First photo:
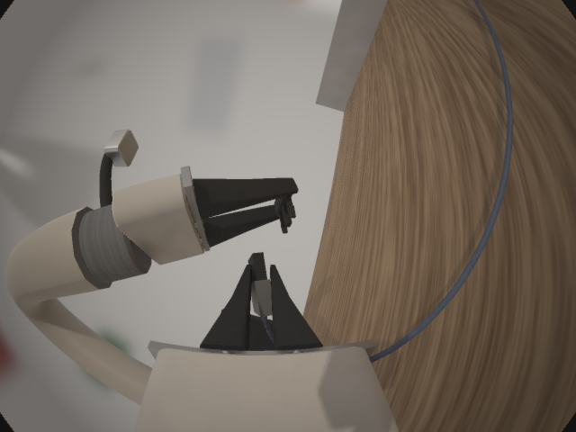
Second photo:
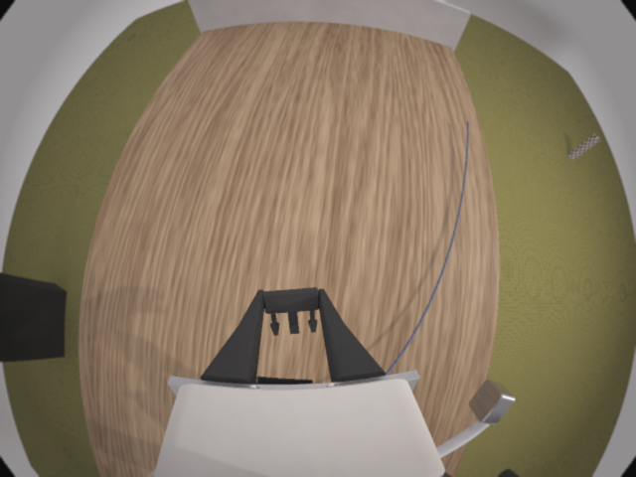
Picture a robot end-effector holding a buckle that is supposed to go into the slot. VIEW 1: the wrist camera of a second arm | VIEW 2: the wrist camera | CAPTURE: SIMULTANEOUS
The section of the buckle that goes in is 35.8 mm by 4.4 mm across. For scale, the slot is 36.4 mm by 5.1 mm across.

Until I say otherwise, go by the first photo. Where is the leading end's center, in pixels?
(288, 225)
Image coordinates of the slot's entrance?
(254, 256)
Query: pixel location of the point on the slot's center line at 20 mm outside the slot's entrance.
(251, 233)
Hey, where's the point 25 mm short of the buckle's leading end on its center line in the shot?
(283, 201)
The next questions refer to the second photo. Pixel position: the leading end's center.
(294, 332)
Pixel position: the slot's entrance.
(285, 382)
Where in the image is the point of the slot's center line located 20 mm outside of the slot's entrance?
(286, 361)
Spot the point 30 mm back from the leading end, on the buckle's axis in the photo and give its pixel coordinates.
(290, 298)
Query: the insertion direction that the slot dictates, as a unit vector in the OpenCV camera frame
[-0.13, 0.97, 0.18]
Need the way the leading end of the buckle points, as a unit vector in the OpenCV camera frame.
[0.05, 0.98, 0.20]
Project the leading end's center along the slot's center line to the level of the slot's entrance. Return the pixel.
(292, 355)
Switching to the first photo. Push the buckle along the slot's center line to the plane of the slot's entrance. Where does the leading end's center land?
(293, 251)
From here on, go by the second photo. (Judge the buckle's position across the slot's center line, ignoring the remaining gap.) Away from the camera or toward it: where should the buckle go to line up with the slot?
Toward it
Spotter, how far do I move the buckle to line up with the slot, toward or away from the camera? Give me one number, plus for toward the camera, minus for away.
+32.6 mm
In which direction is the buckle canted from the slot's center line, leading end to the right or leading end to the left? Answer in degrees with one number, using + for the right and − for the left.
+10.6
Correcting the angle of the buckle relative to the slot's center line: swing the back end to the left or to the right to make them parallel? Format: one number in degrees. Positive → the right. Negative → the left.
+10.6
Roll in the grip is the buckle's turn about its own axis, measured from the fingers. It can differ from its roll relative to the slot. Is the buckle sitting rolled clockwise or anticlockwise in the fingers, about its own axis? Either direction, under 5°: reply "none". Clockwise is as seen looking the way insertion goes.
none
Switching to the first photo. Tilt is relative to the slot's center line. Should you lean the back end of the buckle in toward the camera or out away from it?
toward
